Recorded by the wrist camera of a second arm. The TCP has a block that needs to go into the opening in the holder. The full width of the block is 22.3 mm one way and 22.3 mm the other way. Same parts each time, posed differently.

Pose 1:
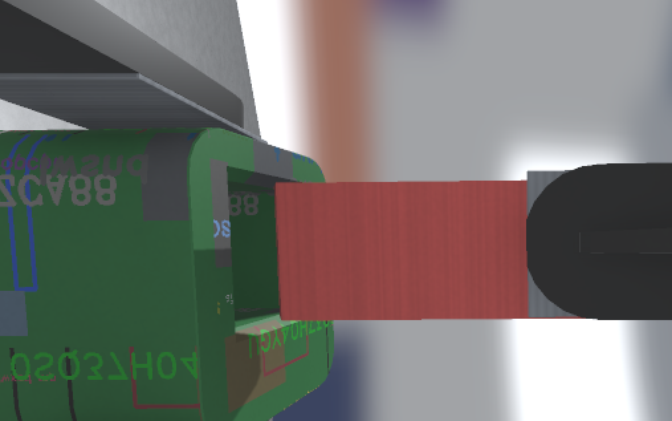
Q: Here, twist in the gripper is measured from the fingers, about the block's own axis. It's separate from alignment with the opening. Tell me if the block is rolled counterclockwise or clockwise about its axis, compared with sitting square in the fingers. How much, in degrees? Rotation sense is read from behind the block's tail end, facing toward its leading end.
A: counterclockwise, 3°

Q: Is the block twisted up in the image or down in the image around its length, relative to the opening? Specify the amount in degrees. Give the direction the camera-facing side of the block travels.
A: 0°

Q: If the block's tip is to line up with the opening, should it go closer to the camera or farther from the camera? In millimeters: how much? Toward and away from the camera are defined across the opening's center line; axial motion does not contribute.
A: 0.0 mm

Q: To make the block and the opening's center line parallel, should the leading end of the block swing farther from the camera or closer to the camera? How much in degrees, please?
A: 0°

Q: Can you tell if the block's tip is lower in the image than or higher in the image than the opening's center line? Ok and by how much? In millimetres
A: higher, 0.3 mm
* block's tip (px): [307, 250]
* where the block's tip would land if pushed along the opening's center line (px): [278, 250]

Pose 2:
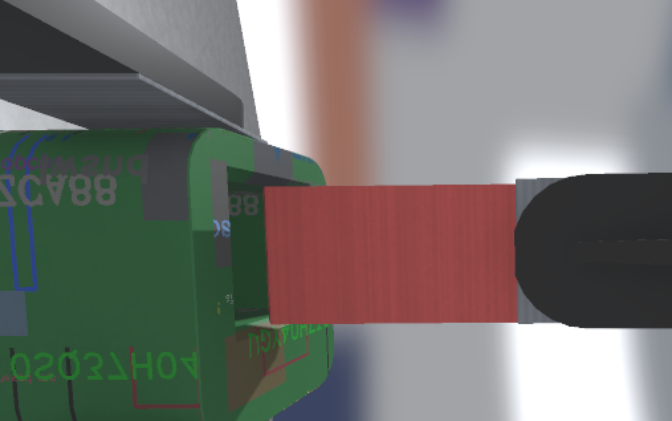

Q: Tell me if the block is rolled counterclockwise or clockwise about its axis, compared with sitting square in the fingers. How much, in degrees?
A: 0°

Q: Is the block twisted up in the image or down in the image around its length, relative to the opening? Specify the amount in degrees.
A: 0°

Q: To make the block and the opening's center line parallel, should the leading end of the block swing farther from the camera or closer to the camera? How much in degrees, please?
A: 0°

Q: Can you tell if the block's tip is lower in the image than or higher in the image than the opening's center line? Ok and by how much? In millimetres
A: lower, 0.3 mm
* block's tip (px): [297, 253]
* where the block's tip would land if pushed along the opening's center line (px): [278, 254]

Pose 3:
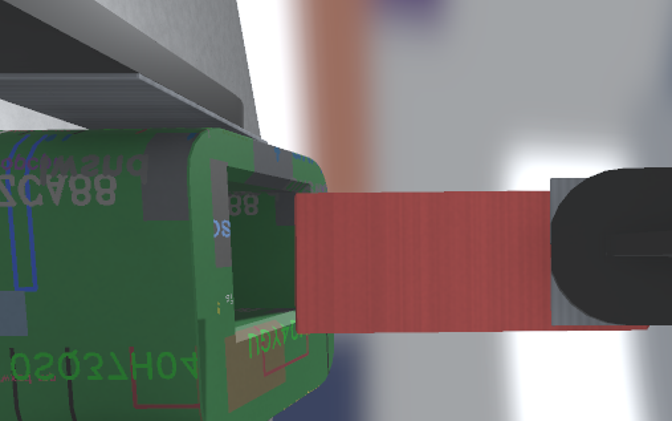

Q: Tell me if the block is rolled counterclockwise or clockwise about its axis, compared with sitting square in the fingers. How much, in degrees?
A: counterclockwise, 5°

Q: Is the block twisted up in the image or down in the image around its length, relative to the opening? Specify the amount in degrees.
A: up, 4°

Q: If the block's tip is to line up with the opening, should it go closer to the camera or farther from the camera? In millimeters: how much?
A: farther, 1.7 mm

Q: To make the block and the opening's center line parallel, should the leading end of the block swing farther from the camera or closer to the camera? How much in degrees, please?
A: farther, 1°

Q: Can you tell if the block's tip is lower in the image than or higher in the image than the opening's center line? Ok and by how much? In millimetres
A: lower, 2.3 mm
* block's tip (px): [323, 264]
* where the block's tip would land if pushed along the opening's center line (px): [273, 265]
